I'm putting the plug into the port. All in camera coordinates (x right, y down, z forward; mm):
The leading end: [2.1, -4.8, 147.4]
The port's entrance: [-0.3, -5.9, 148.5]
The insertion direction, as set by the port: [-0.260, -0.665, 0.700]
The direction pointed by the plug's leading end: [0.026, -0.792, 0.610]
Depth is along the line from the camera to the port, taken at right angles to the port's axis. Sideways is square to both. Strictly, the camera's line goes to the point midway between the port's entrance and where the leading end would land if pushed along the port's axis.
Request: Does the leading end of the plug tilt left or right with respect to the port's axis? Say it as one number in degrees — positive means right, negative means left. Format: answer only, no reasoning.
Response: 18
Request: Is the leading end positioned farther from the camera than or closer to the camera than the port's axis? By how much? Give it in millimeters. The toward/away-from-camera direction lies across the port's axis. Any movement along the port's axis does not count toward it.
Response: farther, 0.6 mm
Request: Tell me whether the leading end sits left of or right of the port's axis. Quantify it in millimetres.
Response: right, 1.9 mm
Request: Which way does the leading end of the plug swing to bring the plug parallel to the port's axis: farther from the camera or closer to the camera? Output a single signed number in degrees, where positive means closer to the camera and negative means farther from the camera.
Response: -4
